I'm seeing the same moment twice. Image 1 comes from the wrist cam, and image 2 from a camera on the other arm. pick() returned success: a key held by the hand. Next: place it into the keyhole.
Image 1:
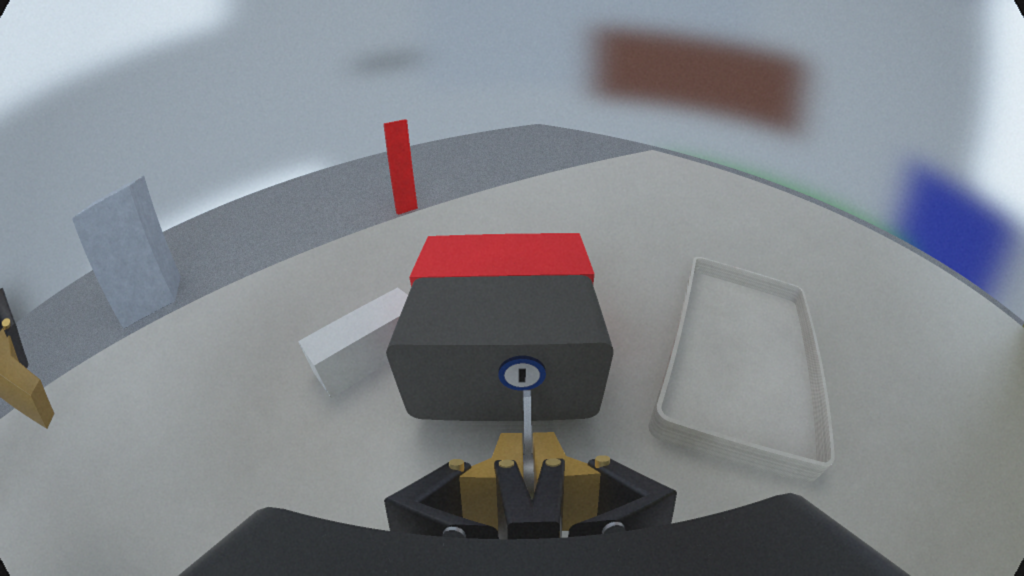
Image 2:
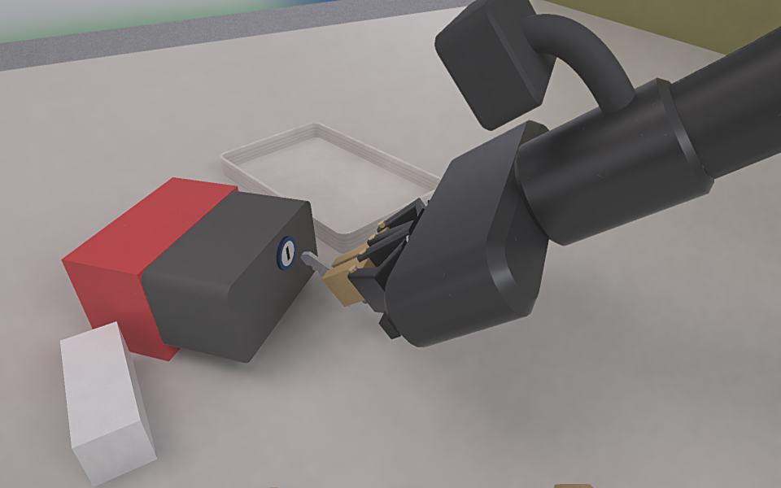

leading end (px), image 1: (526, 390)
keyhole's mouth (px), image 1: (522, 375)
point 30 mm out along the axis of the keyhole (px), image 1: (523, 436)
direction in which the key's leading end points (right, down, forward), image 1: [-0.01, -0.92, 0.39]
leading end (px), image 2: (302, 254)
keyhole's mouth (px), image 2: (287, 253)
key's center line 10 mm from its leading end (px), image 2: (316, 264)
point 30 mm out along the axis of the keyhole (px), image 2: (336, 261)
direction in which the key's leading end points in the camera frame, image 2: [-0.82, -0.57, -0.07]
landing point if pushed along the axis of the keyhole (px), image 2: (289, 252)
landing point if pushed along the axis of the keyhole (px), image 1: (526, 376)
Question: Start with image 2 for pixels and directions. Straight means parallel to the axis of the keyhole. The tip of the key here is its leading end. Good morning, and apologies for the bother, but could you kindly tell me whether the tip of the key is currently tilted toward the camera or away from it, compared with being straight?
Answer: Toward
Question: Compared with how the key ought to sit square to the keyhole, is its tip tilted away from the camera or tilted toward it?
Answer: Toward it
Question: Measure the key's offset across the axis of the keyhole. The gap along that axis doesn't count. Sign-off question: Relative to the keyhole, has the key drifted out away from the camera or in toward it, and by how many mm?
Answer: Out away from the camera, 1.7 mm
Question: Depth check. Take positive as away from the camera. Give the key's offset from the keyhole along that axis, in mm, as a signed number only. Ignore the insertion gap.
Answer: +1.7
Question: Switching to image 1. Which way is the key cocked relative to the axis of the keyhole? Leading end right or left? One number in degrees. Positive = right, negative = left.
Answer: +1
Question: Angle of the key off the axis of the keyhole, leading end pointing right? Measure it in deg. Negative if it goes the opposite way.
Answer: +1
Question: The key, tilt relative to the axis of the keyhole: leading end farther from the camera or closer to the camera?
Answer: closer
